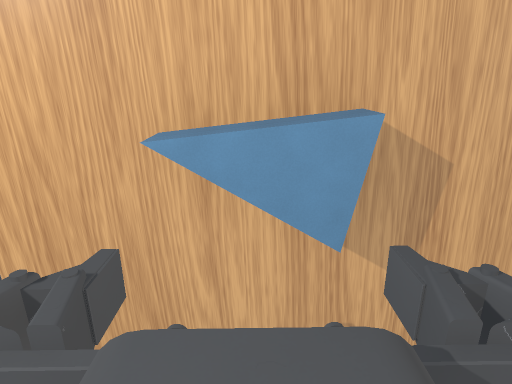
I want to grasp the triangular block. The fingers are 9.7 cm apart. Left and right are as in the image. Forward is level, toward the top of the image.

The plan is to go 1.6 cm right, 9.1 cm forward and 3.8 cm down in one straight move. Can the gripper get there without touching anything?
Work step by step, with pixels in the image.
Path of the gripper's tip: [255, 271] to [294, 14]
Height above the table: 7.2 cm to 3.4 cm
Nothing is in the way.
Answer: Yes
